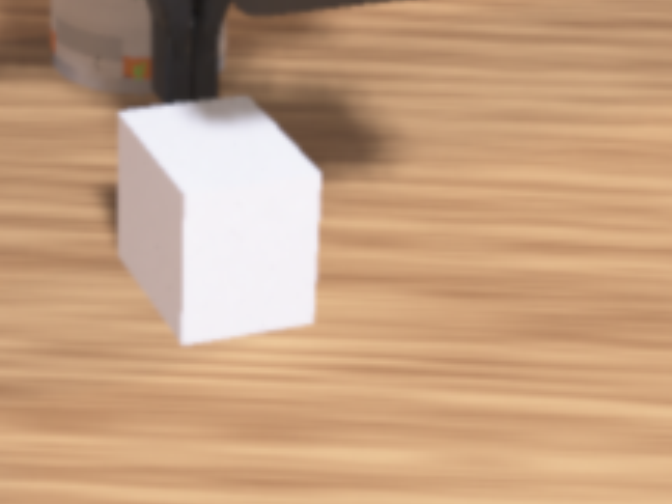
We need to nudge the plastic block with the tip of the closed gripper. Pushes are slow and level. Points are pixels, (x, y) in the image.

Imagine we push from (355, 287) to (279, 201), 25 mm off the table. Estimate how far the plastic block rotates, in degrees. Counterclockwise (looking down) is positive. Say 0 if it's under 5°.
22
